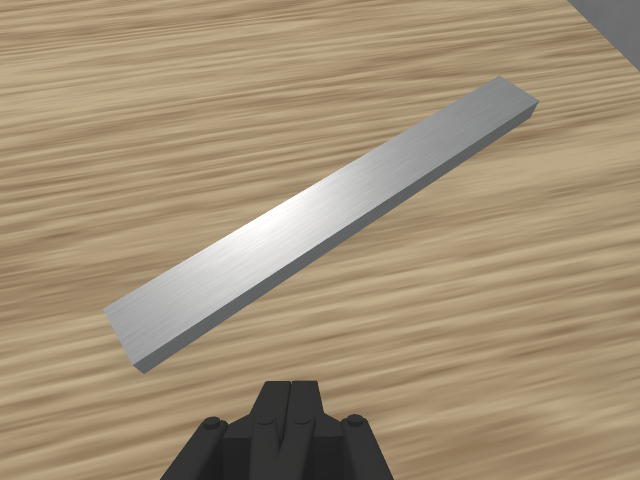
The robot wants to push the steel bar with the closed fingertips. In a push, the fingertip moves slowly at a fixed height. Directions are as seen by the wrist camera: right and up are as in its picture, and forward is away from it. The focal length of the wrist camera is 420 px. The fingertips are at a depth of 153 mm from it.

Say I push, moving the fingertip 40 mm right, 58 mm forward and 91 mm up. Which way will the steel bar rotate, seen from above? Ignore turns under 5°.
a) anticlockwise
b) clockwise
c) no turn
c

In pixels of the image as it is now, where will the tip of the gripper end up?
(379, 183)

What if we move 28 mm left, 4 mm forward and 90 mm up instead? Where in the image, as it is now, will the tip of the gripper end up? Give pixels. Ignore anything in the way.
(218, 167)
